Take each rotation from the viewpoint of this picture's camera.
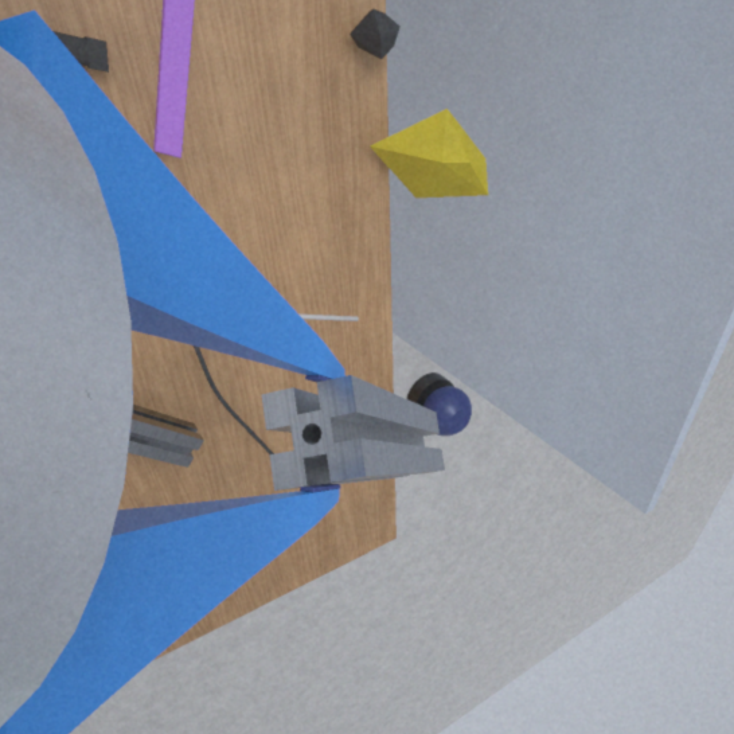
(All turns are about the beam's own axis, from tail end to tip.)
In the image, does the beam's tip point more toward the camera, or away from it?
away
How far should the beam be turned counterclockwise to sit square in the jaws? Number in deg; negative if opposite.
-12
